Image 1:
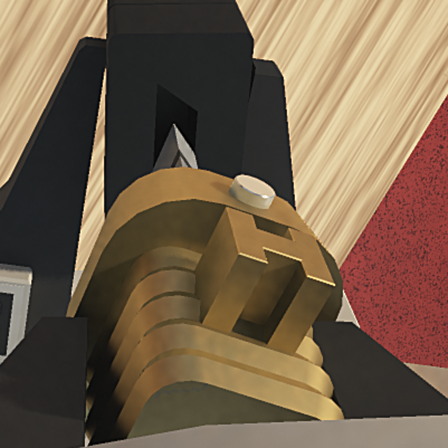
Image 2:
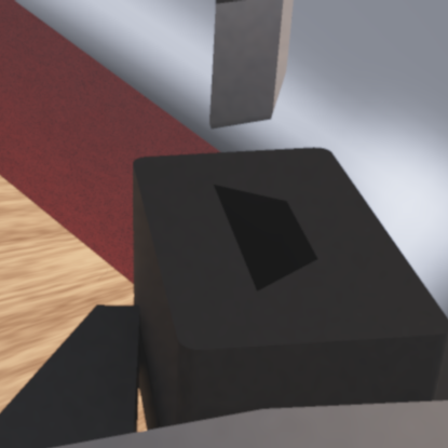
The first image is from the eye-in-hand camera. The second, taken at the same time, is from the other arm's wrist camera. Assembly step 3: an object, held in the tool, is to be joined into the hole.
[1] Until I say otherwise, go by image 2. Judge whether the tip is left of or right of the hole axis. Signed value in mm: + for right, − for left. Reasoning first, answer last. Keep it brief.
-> Tip at (252, 95), hole at (267, 230)
Gap along the axis ≈ 11.7 mm
Pushed straight in, it lands at (242, 230)
Its miss has a component of 24.6 px left
Scale that way ≈ 12.2 px/mm
Offset = 24.6 / 12.2 = 2.0 mm
So: -2.0
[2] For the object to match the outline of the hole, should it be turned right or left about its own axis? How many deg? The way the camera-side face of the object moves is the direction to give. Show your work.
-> Across its tip, its midline runs from (226, 93) to (277, 97)
Matched to the hole, that would run from (227, 97) to (277, 94)
So it's rolled about 20° left
So: Right, 20 deg
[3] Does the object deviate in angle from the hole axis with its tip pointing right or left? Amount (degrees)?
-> 0 deg
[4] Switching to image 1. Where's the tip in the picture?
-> (165, 177)
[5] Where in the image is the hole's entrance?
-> (174, 145)
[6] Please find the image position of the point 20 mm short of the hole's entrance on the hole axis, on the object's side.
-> (185, 207)
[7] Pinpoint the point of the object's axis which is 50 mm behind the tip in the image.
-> (203, 415)
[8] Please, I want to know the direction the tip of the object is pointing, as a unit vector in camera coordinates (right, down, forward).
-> [0.06, -0.53, 0.85]
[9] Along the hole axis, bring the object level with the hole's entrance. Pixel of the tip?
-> (160, 143)
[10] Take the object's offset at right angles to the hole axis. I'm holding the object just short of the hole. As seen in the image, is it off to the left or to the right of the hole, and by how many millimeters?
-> To the left, 1.9 mm
